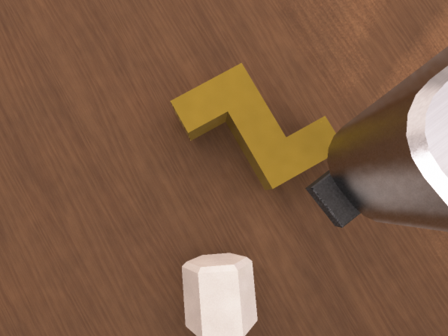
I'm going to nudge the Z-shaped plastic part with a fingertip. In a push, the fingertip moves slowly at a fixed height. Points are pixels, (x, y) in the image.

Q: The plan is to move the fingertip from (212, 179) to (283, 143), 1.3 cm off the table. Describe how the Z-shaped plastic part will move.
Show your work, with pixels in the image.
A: In the image, it goes mostly right.
The center of mass is at (253, 129).
The push's line passes below the center of mass.
Pushing right, below the center of mass, turns it counterclockwise.
Answer: It slides, and turns counterclockwise by about 30° (seen from above).
